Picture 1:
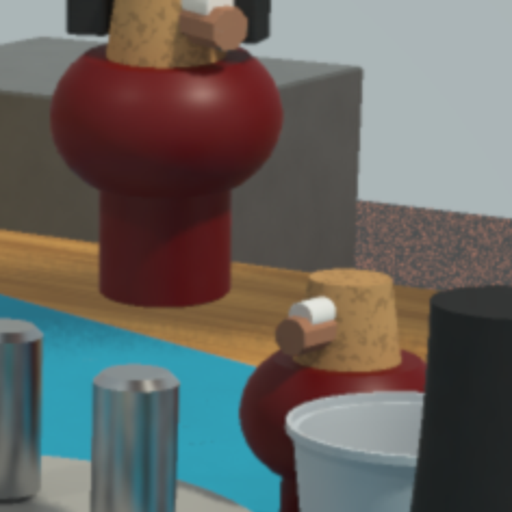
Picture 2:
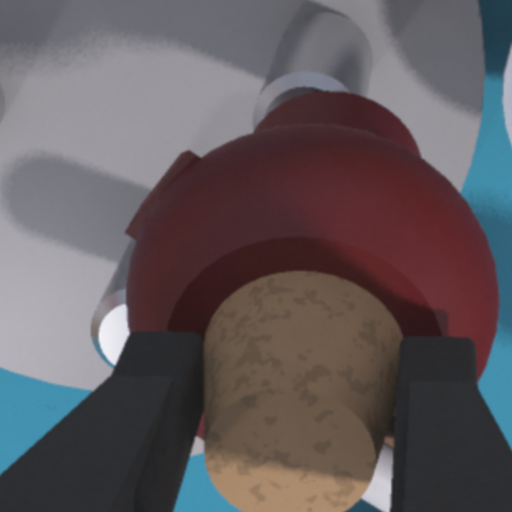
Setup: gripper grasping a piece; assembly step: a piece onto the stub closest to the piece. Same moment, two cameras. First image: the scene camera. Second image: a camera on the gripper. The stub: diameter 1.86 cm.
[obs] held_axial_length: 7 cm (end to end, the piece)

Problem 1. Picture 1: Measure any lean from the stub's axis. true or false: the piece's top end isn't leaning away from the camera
true

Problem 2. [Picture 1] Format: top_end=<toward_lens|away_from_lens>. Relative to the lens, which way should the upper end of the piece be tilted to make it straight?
top_end=away_from_lens

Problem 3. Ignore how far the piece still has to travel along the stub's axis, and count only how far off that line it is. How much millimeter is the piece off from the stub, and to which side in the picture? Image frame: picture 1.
5 mm to the right

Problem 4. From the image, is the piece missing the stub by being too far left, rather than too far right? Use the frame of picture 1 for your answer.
No

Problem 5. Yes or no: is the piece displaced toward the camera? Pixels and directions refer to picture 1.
Yes

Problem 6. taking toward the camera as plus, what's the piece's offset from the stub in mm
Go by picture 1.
+2 mm

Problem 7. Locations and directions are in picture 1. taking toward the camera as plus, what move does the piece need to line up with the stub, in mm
-2 mm
